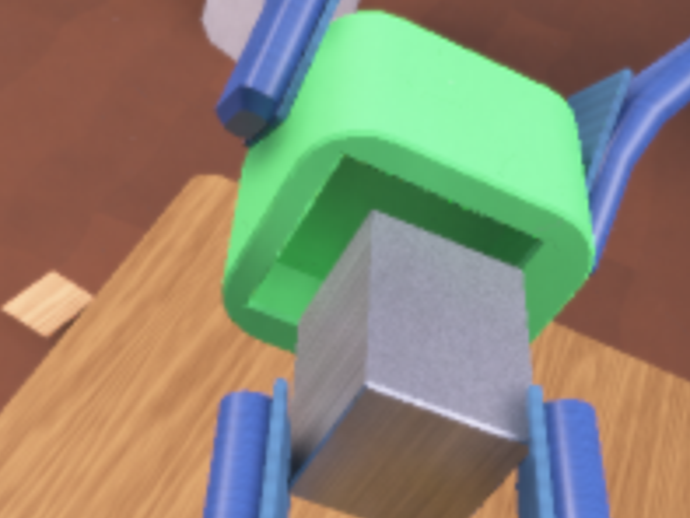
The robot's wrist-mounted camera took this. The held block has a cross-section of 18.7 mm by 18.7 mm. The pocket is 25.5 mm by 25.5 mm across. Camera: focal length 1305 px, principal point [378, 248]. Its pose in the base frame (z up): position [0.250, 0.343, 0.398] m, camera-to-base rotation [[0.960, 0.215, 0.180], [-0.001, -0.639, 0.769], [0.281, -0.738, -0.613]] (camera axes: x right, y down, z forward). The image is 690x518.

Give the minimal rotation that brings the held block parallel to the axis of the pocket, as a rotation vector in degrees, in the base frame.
[0, 0, 0]

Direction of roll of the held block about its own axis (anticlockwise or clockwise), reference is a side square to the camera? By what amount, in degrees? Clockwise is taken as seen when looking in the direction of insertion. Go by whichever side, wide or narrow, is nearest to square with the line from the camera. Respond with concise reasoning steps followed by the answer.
Across its leading end, its midline runs from [334, 264] to [480, 321]
Square to the camera, that would run from [326, 293] to [491, 293]
So it's rolled about 28° clockwise
Answer: 28° clockwise

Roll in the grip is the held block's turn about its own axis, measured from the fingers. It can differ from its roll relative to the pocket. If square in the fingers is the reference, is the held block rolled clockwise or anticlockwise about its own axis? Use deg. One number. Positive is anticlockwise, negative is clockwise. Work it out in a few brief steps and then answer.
Across its leading end, its midline runs from [334, 264] to [480, 321]
Square in the fingers, that would run from [326, 291] to [491, 295]
So it's rolled about 26° clockwise
Answer: -26

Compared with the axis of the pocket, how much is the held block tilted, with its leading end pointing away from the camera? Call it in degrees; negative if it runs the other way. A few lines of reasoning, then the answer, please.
Leading end at [408, 293]
20 mm back along its center line: [407, 427]
If it were straight, that would be at [406, 426]
The difference has a component of 0.5 px further from the camera
At about 6.52 px/mm, that's 0.5 / 6.52 = 0.1 mm
Its tail end leans asin(0.1 / 20) = 0° that way
Answer: 0

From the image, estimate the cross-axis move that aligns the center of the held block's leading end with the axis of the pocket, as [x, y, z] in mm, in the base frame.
[-1.0, 0.1, -4.2]

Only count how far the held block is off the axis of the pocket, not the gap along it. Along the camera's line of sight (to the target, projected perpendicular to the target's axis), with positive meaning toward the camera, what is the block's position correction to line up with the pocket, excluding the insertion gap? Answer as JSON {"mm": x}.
{"mm": -3.7}

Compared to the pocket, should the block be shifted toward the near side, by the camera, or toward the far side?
Toward the far side, 3.7 mm.

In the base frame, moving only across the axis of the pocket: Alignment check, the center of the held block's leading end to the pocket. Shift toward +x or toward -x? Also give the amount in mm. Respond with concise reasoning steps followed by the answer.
Move to the right ≈ -2.1 mm, along [0.96, -0.03, 0.27]
Move further from the camera ≈ 3.7 mm, along [0.27, 0.02, -0.96]
x: -2.1 × 0.96 + 3.7 × 0.27 = -1.0 mm
Answer: 1.0 mm -x

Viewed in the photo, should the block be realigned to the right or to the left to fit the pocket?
Left

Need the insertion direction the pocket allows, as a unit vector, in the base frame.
[0.02, 1.00, 0.03]

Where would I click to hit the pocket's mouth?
[390, 274]

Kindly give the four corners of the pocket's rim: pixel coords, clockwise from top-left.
[343, 158], [538, 242], [431, 374], [250, 303]

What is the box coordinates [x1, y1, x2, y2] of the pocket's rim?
[250, 158, 538, 374]

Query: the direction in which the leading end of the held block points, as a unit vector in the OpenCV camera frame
[0.02, -0.66, 0.75]

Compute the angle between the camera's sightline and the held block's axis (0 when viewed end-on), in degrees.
43

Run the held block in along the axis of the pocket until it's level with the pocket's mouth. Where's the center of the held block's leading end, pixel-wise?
[409, 251]
